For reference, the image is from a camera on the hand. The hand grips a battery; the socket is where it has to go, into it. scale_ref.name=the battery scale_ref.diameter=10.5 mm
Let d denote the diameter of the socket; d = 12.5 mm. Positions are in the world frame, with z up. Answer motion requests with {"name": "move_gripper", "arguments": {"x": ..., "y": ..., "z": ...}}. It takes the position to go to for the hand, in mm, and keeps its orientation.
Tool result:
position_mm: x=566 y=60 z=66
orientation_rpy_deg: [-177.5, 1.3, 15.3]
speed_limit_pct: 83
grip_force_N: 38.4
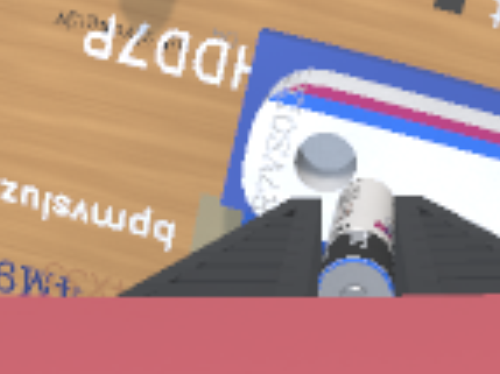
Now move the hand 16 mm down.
{"name": "move_gripper", "arguments": {"x": 566, "y": 60, "z": 50}}
